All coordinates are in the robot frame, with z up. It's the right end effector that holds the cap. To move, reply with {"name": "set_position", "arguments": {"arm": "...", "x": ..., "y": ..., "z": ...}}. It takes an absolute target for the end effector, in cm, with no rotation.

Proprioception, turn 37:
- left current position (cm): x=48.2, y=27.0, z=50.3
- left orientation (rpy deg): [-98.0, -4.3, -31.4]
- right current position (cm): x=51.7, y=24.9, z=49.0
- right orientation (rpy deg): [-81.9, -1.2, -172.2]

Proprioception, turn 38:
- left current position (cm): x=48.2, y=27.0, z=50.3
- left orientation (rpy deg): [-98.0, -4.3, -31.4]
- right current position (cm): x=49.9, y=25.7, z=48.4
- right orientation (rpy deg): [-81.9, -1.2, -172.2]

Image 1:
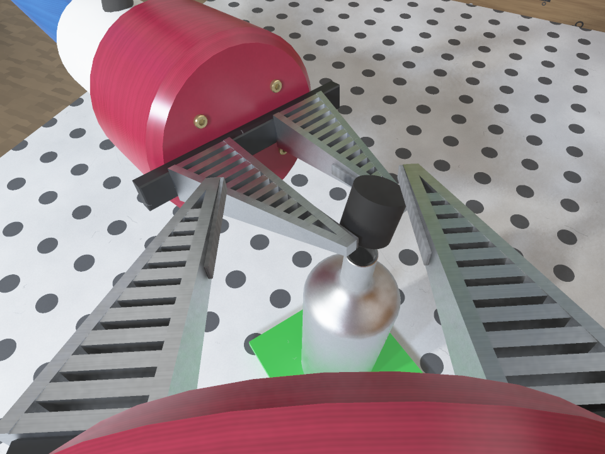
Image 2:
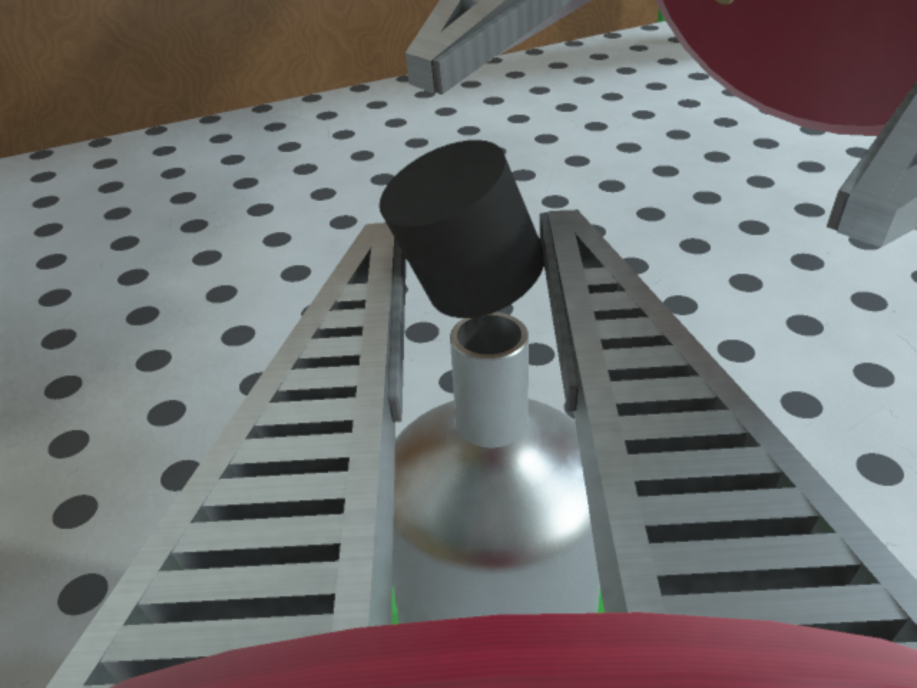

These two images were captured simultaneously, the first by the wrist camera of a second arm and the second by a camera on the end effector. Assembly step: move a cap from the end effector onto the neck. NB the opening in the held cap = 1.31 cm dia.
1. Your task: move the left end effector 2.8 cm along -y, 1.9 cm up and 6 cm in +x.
{"name": "set_position", "arguments": {"arm": "left", "x": 54.2, "y": 24.2, "z": 52.2}}
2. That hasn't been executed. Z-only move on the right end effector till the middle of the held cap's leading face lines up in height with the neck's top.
{"name": "set_position", "arguments": {"arm": "right", "x": 49.9, "y": 25.7, "z": 47.3}}
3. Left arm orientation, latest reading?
[-98.0, -4.3, -31.4]
